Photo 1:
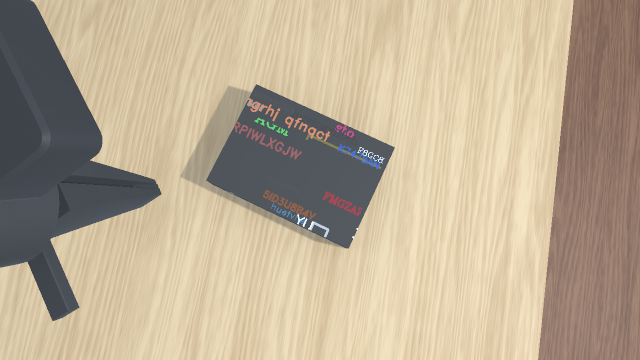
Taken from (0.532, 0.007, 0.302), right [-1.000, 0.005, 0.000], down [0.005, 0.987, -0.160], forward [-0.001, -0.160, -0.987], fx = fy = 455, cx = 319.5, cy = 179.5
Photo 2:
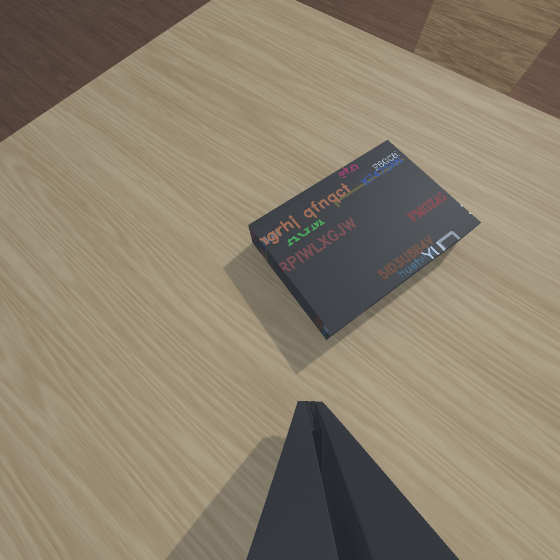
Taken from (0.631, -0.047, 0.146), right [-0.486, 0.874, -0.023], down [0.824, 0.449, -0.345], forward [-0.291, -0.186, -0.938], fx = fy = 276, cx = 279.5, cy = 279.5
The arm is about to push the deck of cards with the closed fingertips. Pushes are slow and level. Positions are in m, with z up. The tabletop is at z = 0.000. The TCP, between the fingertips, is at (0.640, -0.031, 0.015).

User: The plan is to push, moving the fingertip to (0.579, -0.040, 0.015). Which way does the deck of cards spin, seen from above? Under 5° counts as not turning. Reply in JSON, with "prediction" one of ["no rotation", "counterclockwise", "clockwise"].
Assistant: {"prediction": "no rotation"}

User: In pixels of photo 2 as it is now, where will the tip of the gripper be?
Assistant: (348, 291)

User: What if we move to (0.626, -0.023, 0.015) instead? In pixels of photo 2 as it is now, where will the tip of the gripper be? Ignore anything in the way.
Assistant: (339, 399)

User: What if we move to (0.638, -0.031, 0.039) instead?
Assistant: (316, 425)

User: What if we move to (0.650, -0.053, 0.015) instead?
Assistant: (252, 416)
